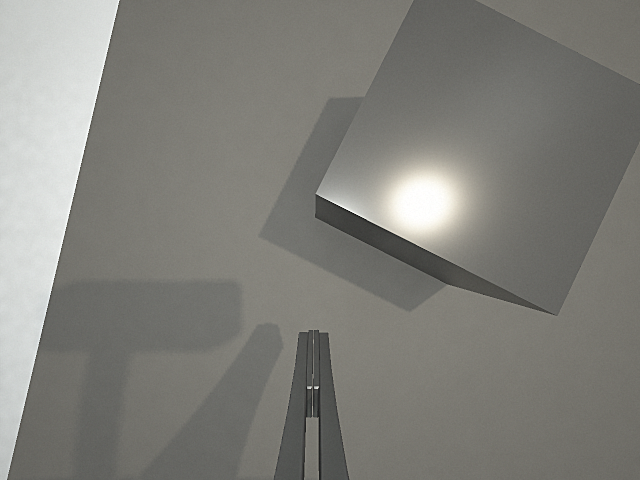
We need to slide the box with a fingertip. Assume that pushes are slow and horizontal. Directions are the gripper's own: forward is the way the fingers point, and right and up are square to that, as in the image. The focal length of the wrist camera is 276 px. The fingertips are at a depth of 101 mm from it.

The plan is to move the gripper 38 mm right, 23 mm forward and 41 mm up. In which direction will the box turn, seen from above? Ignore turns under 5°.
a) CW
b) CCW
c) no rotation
c

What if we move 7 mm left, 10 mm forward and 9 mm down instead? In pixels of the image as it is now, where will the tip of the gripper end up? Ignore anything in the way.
[297, 338]

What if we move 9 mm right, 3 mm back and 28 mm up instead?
[342, 288]
